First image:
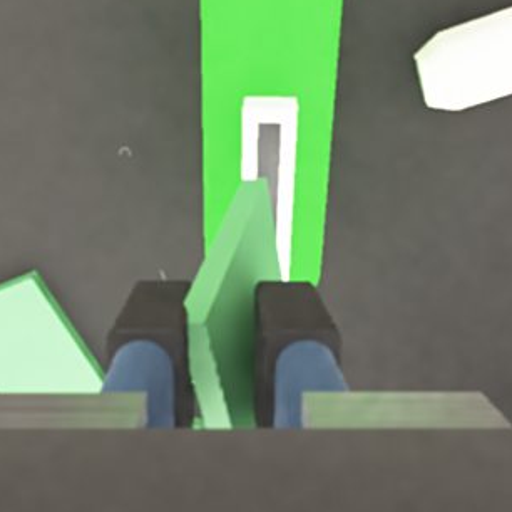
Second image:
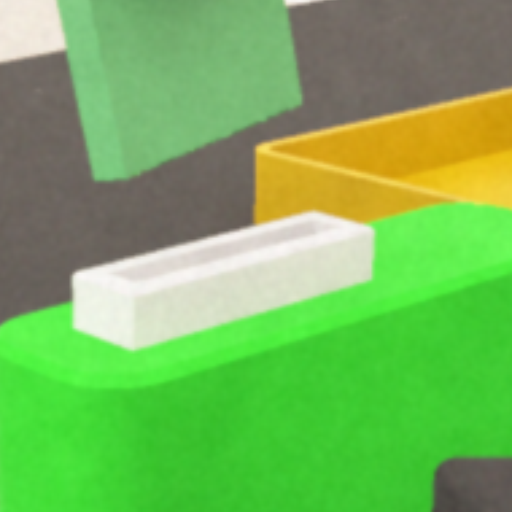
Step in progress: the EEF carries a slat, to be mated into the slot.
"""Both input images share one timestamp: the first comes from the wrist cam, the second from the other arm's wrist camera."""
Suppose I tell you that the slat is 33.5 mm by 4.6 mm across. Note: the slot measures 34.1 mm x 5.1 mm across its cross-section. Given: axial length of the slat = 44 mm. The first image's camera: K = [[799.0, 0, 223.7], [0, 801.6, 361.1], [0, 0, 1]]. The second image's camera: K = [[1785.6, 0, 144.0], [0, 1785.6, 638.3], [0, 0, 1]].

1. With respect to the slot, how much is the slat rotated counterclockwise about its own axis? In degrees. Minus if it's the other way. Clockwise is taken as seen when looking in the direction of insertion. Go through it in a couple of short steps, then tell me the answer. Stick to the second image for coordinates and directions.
Across its leading end, its midline runs from (187, 142) to (219, 139)
Matched to the slot, that would run from (190, 141) to (217, 140)
So it's rolled about 10° counterclockwise
Final answer: 10
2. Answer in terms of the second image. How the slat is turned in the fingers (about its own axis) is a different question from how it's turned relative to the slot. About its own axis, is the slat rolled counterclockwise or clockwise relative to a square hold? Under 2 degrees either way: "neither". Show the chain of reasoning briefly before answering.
Across its leading end, its midline runs from (187, 142) to (219, 139)
Square in the fingers, that would run from (190, 141) to (217, 140)
So it's rolled about 11° counterclockwise
Final answer: Counterclockwise
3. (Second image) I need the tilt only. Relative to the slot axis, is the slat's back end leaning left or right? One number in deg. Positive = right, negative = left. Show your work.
Leading end at (203, 141)
10 mm back along its center line: (186, 50)
If it were straight, that would be at (204, 49)
The difference has a component of 18.0 px left
At about 9.01 px/mm, that's 18.0 / 9.01 = 2.0 mm
Its back end leans asin(2.0 / 10) = 12° that way, so its leading end points right
Final answer: -12
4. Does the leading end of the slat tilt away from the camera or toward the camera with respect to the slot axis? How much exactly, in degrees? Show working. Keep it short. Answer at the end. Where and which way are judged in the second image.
If it were straight, the slat would be seen about 77° from end-on
It's seen about 81° from end-on
Its back end leans 81 - 77 = 4° away from the camera, so its leading end points toward the camera
Final answer: Toward, 4 degrees
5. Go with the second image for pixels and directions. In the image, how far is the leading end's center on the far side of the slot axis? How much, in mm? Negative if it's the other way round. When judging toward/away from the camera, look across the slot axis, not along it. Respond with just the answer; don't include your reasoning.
-3.9
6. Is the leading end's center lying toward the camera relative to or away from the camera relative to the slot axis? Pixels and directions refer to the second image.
Toward
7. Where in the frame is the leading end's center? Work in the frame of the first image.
(268, 253)
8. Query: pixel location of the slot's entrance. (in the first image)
(267, 201)
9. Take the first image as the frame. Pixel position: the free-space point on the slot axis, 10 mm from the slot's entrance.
(265, 222)
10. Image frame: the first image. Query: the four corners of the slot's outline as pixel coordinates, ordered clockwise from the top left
(256, 121), (282, 122), (276, 271), (253, 271)
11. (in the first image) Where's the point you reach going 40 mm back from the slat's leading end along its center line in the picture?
(218, 386)
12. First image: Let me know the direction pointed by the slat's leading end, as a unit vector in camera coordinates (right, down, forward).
[0.25, -0.65, 0.72]
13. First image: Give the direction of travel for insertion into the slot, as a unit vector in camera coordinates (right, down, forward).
[0.07, -0.59, 0.80]
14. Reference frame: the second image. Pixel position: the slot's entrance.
(229, 249)
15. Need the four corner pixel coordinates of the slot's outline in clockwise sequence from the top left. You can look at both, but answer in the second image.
(105, 273), (313, 218), (343, 227), (135, 283)
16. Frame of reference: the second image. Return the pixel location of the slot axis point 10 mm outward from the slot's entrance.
(230, 164)
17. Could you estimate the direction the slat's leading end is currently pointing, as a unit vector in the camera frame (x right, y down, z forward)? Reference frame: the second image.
[0.20, 0.89, 0.40]
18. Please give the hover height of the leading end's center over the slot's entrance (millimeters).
13.6 mm
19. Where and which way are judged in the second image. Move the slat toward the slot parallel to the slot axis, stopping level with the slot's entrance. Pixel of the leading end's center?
(202, 258)
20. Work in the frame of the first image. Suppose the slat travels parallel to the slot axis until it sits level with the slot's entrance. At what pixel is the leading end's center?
(269, 222)
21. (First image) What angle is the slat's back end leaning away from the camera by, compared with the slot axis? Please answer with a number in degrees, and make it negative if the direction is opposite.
6
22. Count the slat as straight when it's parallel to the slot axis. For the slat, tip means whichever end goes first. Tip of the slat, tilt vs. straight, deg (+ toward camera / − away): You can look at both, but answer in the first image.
6°
